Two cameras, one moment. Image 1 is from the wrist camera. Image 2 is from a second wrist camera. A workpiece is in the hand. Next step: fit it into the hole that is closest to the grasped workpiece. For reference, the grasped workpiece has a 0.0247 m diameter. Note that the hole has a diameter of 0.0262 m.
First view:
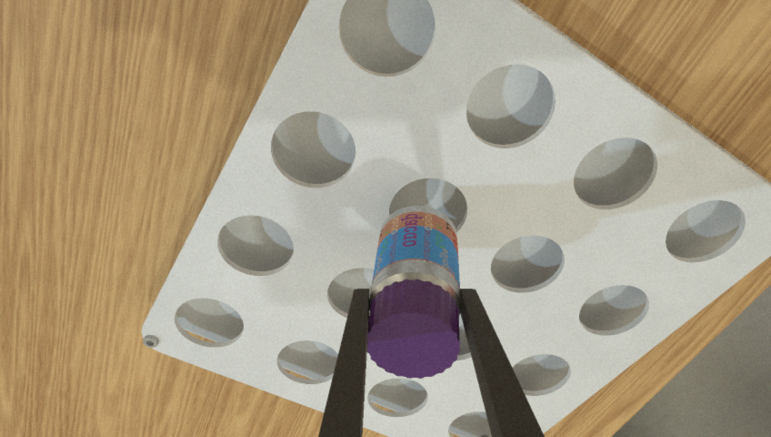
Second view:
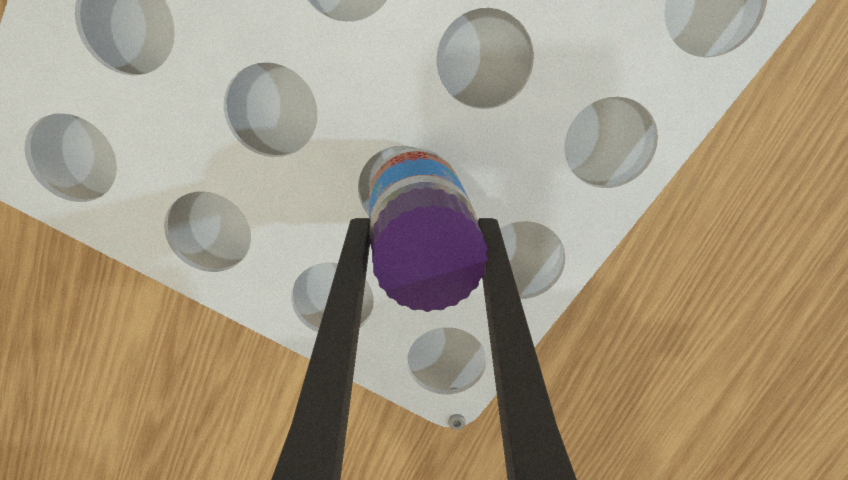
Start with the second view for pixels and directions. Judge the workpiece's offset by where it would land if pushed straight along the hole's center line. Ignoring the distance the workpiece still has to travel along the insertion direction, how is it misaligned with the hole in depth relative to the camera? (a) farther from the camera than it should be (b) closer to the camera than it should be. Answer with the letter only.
b
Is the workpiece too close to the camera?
Yes.
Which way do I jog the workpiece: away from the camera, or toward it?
away
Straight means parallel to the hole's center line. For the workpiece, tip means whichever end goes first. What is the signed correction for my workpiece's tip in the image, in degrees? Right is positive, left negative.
5°
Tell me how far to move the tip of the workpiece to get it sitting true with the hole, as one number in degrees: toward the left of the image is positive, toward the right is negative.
-5°
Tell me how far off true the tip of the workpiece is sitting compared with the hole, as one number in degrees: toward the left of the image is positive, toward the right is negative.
5°
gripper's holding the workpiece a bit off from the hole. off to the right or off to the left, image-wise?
to the right
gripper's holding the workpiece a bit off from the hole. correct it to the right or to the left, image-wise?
to the left
